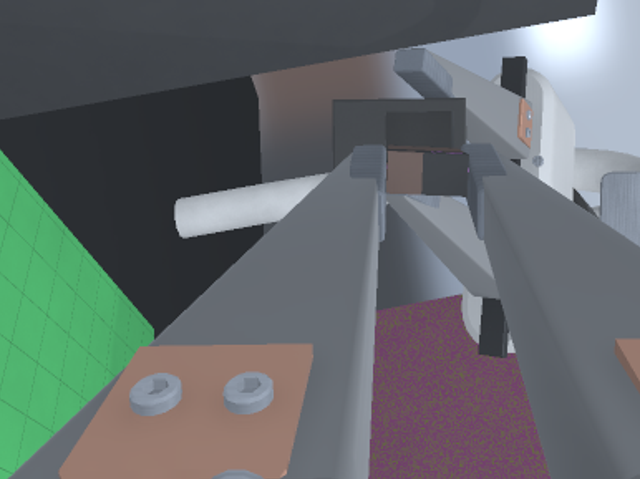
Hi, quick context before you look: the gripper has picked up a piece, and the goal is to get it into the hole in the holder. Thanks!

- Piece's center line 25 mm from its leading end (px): (426, 173)
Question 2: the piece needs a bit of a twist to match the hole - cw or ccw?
ccw
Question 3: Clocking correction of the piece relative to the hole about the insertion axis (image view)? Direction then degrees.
CCW 3.6 deg
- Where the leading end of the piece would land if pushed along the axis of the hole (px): (418, 158)
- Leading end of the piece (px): (422, 164)
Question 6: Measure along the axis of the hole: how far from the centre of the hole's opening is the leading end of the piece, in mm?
Can't tell exactly from nearly end-on: about 21 to 40 mm. A side view would help.
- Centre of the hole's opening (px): (419, 131)
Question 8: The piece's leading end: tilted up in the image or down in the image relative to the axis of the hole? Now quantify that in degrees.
0.0°
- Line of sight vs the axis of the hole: 2.5°
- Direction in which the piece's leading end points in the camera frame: [0.01, 0.02, 1.00]
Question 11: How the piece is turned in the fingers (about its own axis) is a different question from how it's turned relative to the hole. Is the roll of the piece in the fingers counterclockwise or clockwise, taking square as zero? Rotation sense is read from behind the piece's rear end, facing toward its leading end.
Clockwise
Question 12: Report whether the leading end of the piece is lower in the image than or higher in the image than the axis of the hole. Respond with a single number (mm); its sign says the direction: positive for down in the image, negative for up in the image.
8
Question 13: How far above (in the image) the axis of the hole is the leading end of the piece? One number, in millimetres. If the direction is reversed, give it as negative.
-8
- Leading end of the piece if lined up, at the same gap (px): (422, 133)
